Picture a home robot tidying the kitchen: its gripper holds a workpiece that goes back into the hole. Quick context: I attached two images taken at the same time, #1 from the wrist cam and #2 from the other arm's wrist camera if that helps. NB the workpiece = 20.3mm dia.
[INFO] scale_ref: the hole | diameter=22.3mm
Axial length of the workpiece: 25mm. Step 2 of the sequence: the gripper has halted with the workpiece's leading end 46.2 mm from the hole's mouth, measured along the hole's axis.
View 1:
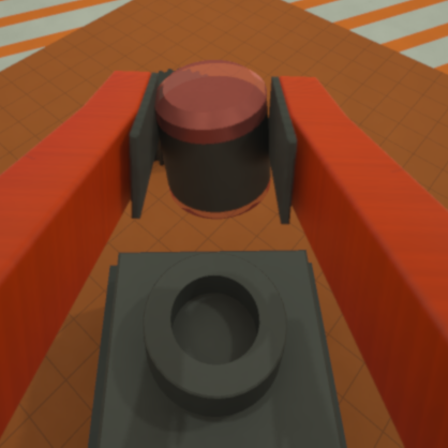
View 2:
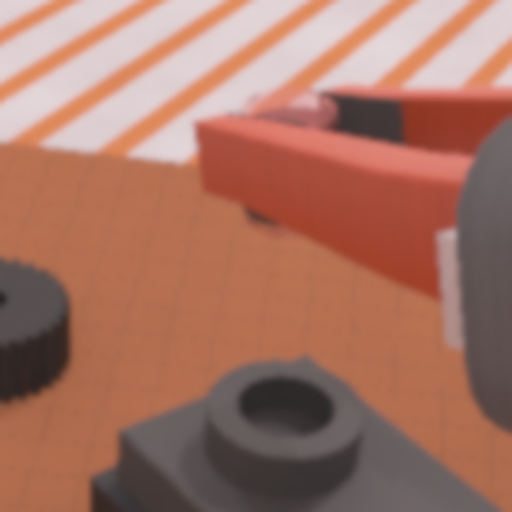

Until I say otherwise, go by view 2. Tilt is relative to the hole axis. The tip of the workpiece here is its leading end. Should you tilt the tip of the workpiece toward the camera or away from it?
away
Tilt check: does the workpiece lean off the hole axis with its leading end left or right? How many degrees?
right, 10 degrees
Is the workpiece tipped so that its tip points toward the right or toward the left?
Its tip points toward the right.
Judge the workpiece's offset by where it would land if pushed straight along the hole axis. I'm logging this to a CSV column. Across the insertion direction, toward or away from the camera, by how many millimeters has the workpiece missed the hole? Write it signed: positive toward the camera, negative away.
-3.4
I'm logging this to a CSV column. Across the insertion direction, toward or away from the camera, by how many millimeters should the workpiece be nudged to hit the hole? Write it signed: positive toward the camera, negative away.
3.4
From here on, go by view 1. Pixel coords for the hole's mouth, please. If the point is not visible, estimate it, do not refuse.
(215, 317)
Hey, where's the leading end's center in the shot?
(220, 186)
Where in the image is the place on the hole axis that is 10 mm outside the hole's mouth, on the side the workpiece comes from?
(216, 297)
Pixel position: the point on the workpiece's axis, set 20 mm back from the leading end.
(211, 106)
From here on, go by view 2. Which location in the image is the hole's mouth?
(286, 406)
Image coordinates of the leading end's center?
(293, 218)
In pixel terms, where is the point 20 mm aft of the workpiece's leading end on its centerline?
(286, 128)
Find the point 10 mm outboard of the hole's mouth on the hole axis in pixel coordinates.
(290, 370)
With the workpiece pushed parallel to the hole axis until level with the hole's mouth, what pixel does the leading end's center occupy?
(274, 395)
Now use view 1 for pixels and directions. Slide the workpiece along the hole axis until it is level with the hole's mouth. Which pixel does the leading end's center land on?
(214, 299)
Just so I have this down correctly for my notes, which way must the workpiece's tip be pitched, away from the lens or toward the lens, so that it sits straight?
Away
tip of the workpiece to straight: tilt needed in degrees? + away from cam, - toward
+7°
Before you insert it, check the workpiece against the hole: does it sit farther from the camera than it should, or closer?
Farther
